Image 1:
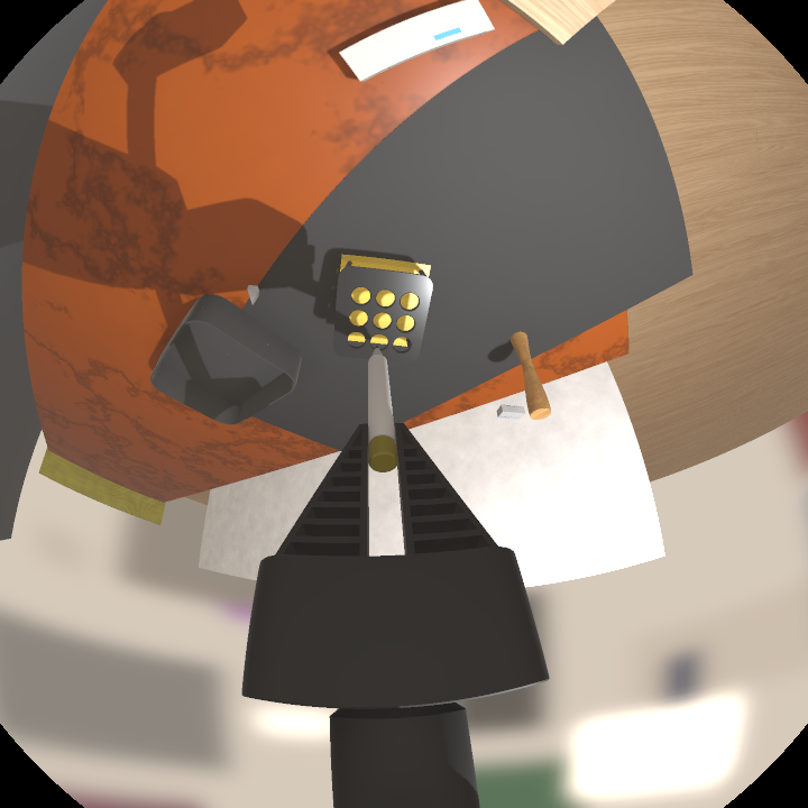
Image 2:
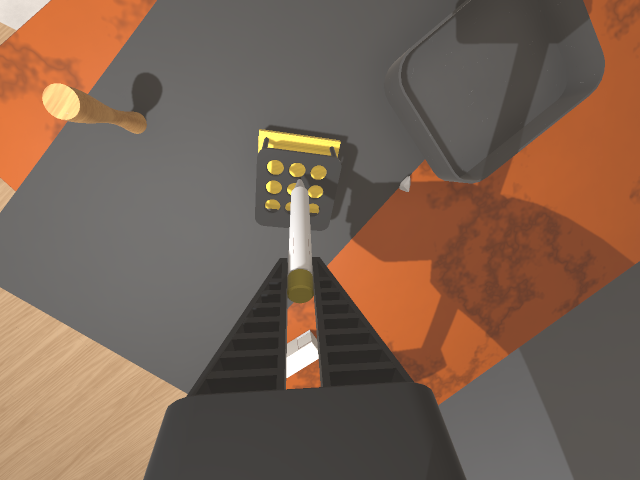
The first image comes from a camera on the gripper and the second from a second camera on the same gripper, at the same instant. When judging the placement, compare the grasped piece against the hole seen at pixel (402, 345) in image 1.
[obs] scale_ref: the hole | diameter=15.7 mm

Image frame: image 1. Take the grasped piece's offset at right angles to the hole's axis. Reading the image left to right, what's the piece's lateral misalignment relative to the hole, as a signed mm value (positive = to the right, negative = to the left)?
-22 mm
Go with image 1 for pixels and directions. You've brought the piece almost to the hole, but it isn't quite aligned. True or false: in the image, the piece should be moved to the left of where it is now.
False
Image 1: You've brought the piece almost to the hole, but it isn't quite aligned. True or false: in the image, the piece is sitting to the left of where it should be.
True
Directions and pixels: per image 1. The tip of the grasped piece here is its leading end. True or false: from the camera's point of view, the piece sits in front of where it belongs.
True
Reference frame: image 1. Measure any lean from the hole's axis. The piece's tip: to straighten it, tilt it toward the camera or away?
Toward, by 2°.
